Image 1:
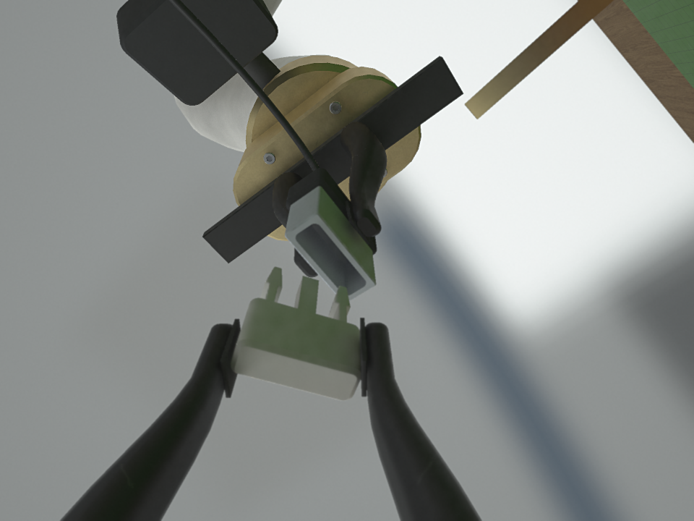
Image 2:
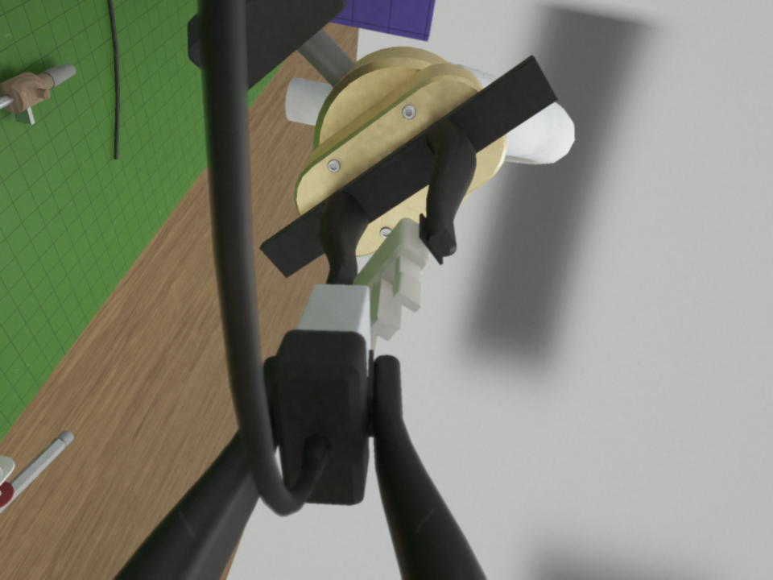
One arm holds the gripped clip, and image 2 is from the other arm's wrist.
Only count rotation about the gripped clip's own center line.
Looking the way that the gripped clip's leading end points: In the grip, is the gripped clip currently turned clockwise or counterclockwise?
clockwise
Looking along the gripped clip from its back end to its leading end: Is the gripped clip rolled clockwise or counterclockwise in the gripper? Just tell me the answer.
clockwise
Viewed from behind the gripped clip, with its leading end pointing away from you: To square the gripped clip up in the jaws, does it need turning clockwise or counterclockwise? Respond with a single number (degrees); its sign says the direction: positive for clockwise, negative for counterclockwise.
-19
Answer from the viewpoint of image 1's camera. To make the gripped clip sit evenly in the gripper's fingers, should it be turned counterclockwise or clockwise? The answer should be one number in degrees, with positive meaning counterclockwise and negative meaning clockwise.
19
